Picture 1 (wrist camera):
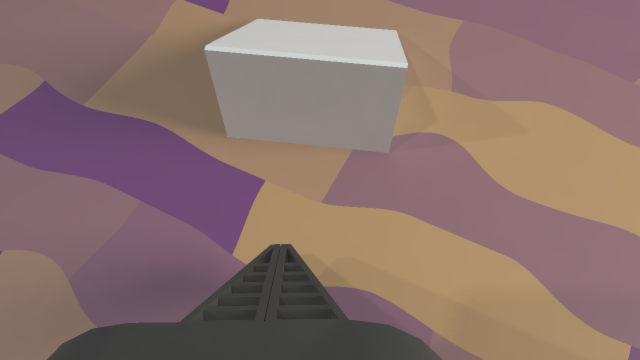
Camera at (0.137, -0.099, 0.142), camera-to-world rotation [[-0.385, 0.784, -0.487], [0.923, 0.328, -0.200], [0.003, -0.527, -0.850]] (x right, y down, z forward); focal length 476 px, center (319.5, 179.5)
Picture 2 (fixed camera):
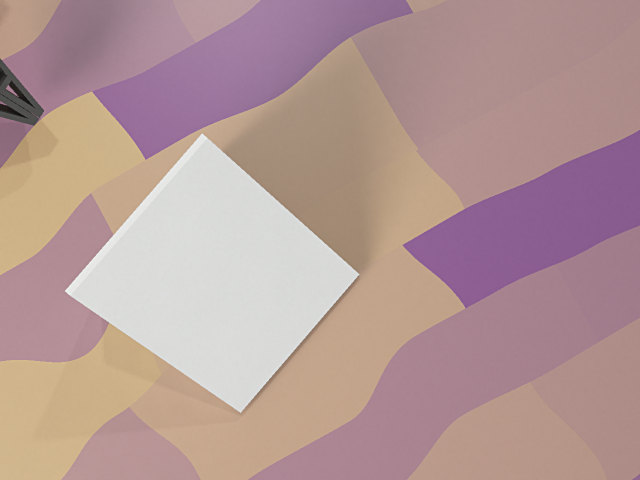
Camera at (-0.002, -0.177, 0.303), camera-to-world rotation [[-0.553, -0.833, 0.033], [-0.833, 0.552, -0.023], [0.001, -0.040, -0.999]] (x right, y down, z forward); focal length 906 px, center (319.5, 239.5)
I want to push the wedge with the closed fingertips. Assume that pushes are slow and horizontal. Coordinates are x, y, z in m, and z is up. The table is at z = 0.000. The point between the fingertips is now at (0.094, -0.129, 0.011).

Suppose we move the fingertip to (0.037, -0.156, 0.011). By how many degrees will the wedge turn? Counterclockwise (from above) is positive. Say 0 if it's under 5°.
-13

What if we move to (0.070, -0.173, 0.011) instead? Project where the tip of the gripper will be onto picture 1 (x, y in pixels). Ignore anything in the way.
(190, 156)

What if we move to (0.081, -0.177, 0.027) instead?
(148, 150)

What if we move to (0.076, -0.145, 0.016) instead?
(260, 191)
